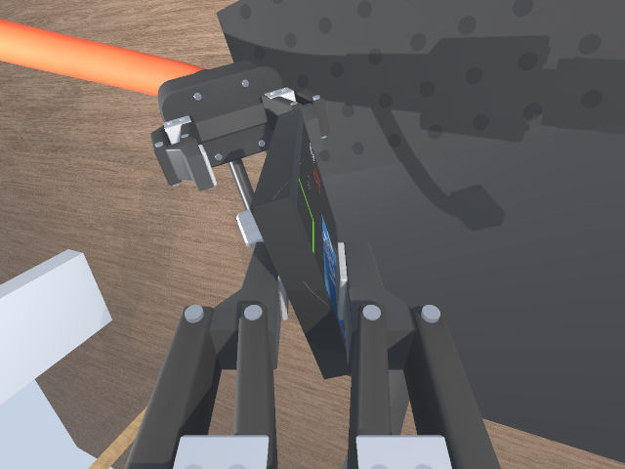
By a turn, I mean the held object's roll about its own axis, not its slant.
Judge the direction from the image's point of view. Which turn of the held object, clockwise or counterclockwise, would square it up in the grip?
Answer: Clockwise

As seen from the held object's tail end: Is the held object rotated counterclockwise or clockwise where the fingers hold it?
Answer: Counterclockwise

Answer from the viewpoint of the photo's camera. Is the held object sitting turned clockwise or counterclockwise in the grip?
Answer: Counterclockwise
